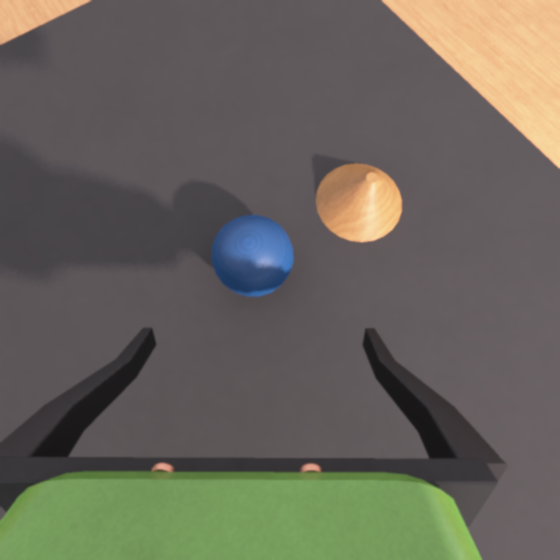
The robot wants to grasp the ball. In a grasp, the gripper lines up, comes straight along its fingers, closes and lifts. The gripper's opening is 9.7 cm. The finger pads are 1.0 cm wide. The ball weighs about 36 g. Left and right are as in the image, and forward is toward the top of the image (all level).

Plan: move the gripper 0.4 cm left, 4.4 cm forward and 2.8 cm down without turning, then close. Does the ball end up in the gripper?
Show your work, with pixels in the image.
Open fingertips: (175, 263) and (337, 263)
Their height above the table: 2.5 cm
Way in: clear.
The fingers overlap it by 2.1 cm from their tips.
Width at the pads: 4.7 cm
Once gripped, the pads press on it about 10° from head-on.
Weight: about 36 g
Center of mass: (253, 256)
The pads can hold that.
Answer: Yes

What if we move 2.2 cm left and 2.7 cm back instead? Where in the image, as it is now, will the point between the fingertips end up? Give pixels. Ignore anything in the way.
(209, 400)

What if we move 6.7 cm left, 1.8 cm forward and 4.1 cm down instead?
(157, 308)

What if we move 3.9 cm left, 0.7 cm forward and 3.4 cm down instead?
(197, 326)

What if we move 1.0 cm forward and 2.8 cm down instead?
(263, 320)

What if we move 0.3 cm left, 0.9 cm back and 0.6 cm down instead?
(254, 355)

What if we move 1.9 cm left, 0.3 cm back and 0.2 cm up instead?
(217, 343)

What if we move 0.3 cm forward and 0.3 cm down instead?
(259, 331)
